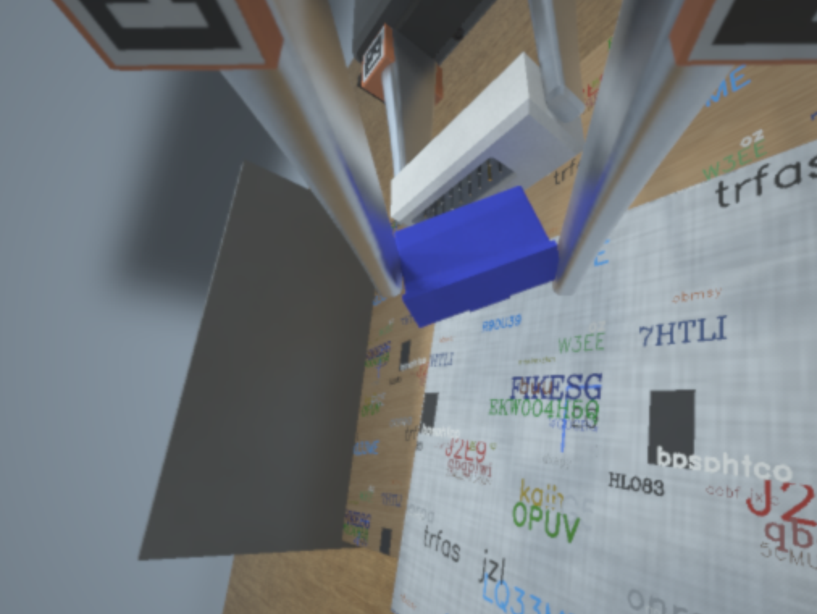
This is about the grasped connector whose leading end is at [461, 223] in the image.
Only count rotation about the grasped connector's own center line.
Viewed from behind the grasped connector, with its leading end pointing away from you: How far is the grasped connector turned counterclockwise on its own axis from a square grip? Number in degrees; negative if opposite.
+14
